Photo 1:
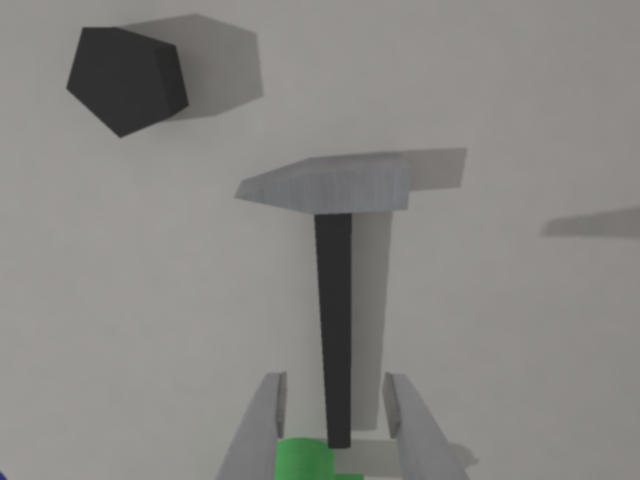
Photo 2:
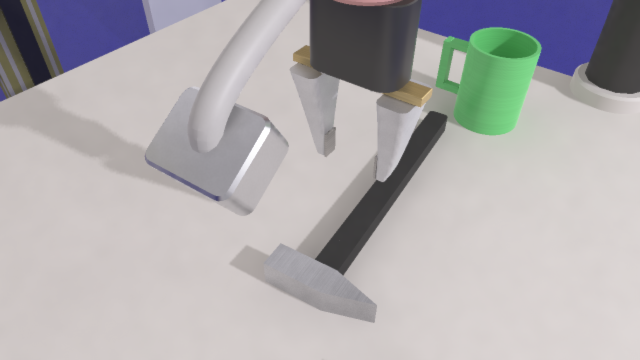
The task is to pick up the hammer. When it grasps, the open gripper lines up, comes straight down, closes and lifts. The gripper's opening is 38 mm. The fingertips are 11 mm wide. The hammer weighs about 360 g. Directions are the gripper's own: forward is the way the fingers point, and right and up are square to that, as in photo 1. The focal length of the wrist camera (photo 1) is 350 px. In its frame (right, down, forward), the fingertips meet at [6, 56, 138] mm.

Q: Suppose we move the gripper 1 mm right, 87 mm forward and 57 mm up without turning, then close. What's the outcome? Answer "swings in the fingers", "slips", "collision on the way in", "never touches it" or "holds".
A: collision on the way in

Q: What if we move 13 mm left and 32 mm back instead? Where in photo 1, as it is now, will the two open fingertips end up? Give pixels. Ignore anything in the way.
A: [237, 468] and [358, 468]

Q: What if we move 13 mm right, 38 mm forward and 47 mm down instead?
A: [317, 375] and [385, 376]

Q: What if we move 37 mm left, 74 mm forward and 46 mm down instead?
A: [239, 325] and [299, 326]

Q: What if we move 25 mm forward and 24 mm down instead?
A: [291, 367] and [369, 368]

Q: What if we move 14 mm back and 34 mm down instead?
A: [286, 463] and [378, 463]

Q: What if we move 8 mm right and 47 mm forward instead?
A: [308, 300] and [383, 301]

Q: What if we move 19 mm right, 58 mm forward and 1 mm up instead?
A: [330, 285] and [401, 286]

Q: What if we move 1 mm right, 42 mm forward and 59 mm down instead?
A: [296, 382] and [361, 383]
